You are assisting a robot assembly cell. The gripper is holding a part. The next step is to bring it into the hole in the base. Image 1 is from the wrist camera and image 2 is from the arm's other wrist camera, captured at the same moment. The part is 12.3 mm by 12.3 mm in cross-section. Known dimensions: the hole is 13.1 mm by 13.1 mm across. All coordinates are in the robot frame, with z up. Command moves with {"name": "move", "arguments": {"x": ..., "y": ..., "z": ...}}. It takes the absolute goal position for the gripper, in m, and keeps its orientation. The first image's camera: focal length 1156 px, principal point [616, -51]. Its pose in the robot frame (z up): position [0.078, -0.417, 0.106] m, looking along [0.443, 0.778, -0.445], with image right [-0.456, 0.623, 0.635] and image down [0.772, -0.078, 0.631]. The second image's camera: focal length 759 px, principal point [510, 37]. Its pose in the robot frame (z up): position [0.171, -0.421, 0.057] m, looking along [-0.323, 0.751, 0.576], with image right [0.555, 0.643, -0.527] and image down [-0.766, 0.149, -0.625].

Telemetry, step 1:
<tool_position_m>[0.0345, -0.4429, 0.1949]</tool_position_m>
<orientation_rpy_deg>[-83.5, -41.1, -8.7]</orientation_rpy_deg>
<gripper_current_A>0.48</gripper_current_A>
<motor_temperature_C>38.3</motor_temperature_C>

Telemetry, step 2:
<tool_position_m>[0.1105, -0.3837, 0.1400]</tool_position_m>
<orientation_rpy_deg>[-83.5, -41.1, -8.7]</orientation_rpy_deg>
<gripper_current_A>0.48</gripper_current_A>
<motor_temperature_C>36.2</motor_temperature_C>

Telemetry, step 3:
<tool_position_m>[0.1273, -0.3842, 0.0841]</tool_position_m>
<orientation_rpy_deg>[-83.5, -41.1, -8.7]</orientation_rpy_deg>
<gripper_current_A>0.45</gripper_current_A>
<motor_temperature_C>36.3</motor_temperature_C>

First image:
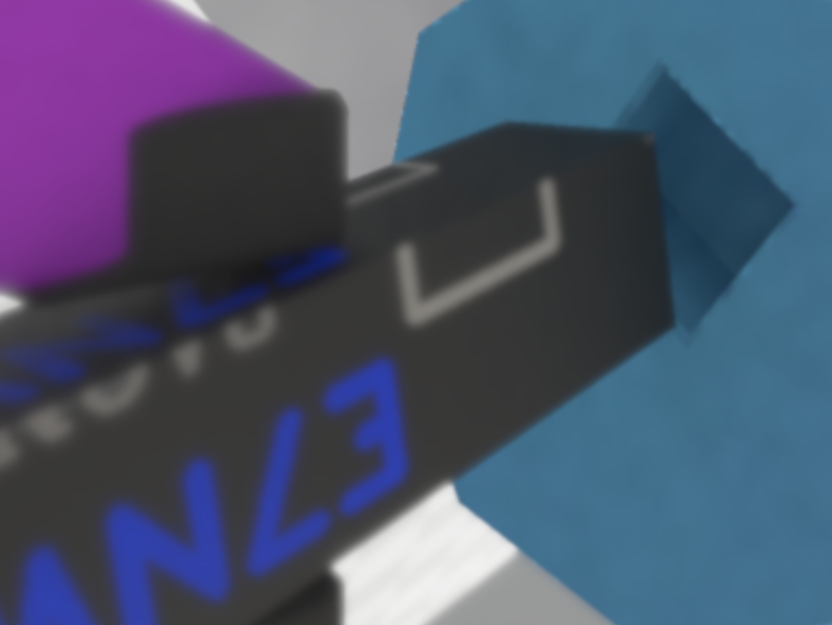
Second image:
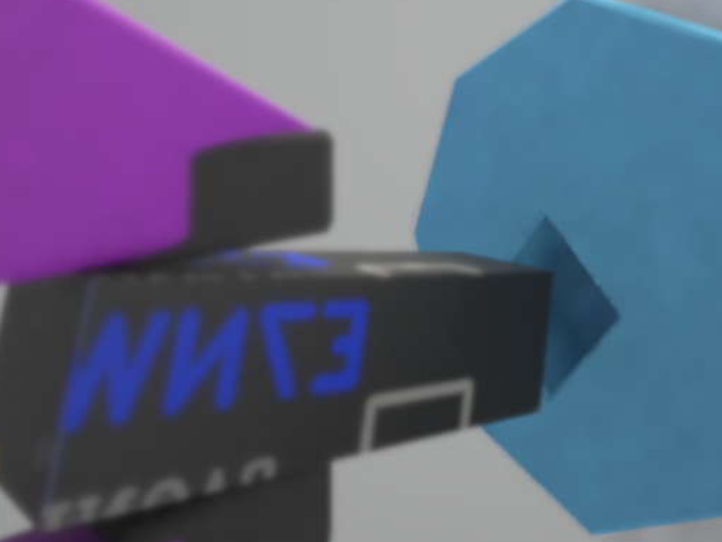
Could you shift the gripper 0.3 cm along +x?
{"name": "move", "arguments": {"x": 0.1303, "y": -0.3842, "z": 0.0841}}

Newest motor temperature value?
36.3 C

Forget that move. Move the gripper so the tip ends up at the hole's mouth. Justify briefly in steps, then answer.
Now at [0.1273, -0.3842, 0.0841]
Move by [0.0003, 0.0084, 0.0011]
x: 0.1273 + 0.0003 = 0.1276
y: -0.3842 + 0.0084 = -0.3758
z: 0.0841 + 0.0011 = 0.0852
Final answer: {"name": "move", "arguments": {"x": 0.1276, "y": -0.3758, "z": 0.0852}}
